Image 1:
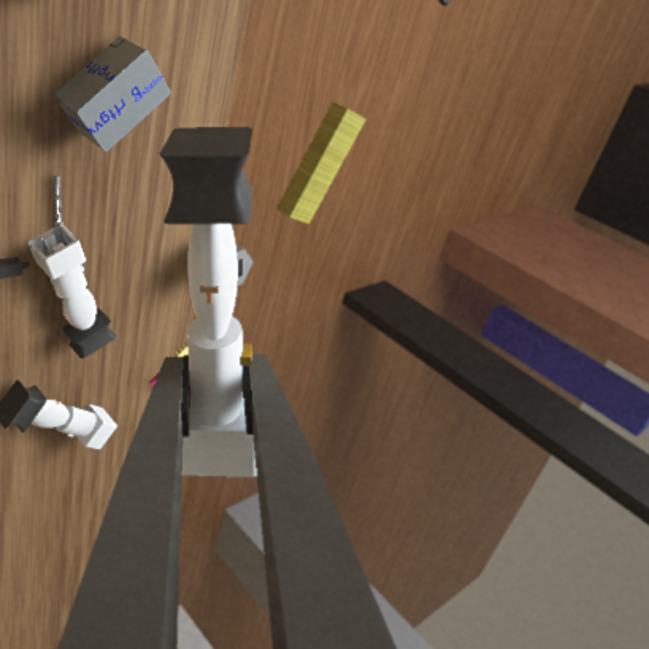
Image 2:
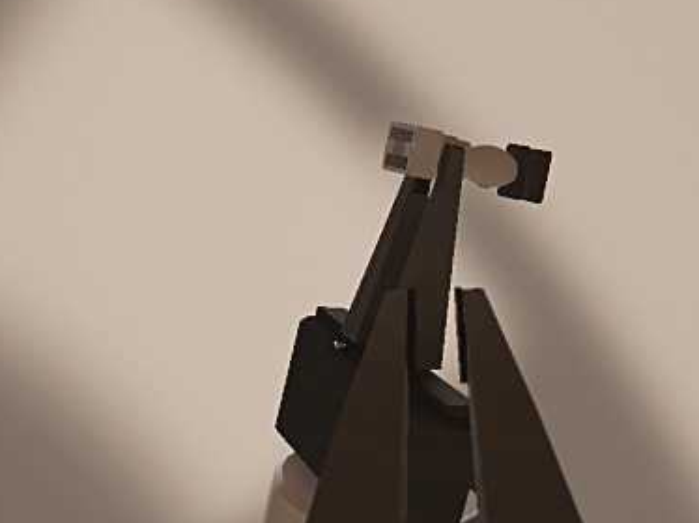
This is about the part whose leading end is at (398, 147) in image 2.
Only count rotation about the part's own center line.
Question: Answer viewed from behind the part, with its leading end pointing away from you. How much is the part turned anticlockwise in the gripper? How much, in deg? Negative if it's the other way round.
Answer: -5
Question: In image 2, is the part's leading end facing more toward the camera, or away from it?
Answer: toward
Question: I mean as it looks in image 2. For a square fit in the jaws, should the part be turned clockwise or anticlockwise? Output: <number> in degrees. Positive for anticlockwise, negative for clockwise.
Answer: -5
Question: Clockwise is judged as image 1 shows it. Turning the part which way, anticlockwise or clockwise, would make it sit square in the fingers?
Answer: anticlockwise
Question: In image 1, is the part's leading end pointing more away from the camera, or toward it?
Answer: away
